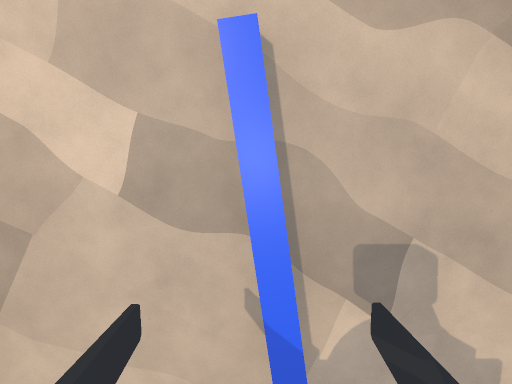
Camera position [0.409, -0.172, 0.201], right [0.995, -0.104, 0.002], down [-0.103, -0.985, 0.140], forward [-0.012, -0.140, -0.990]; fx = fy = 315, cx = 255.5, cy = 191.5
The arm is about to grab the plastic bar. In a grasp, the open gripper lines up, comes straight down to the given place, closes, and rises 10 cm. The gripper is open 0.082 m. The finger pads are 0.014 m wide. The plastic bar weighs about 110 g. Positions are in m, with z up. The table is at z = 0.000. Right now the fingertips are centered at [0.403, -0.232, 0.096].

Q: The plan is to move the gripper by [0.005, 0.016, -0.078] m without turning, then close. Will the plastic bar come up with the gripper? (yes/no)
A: yes

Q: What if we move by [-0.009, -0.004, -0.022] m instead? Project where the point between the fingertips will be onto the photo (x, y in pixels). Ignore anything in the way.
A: [236, 301]

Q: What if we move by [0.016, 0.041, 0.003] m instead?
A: [290, 204]

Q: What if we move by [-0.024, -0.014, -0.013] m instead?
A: [199, 341]

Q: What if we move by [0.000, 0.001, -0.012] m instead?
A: [255, 299]

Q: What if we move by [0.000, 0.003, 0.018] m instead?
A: [254, 341]

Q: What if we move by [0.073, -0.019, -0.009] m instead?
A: [446, 333]
